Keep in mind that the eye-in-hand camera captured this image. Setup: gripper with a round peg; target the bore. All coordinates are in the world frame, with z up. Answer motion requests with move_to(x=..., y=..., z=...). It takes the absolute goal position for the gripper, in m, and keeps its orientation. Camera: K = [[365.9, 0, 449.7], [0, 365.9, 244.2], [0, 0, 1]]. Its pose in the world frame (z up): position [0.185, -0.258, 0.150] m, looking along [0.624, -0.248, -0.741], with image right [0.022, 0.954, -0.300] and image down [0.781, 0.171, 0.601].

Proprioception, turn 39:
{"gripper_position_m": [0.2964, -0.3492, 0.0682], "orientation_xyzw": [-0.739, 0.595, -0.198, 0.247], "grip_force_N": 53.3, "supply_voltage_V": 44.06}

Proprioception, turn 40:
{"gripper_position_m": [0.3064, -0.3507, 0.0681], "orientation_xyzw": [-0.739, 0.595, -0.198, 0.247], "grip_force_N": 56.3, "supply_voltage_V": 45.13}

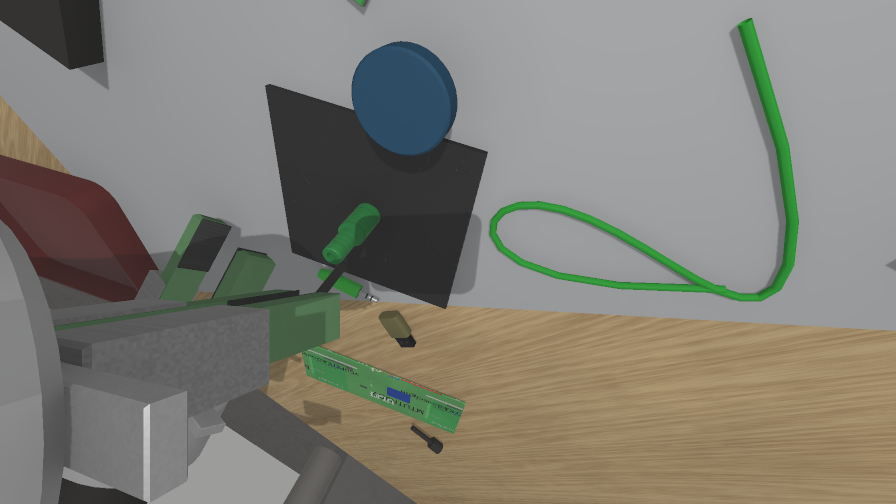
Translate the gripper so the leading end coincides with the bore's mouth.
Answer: move_to(x=0.3054, y=-0.3584, z=0.0648)
